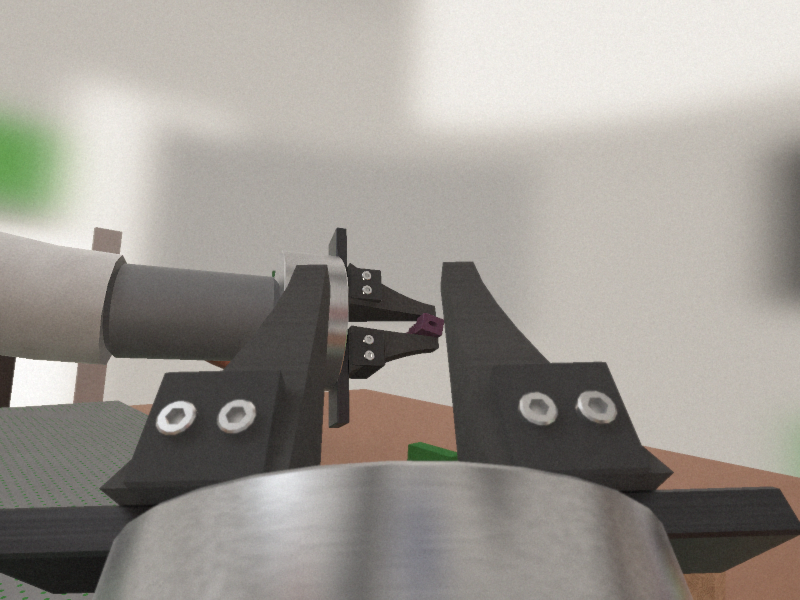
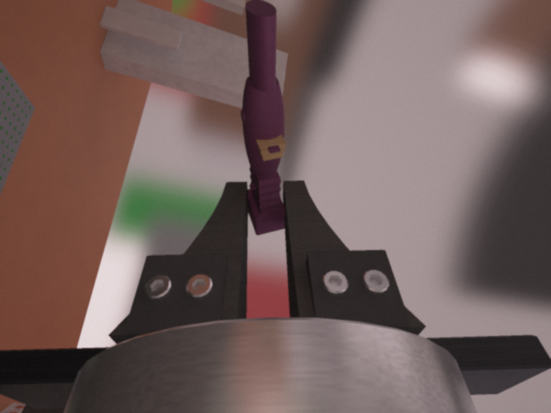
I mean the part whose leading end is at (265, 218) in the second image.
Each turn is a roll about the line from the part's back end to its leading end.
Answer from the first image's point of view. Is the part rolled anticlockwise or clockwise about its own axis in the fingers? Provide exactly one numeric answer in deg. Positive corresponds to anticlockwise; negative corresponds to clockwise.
-15.6
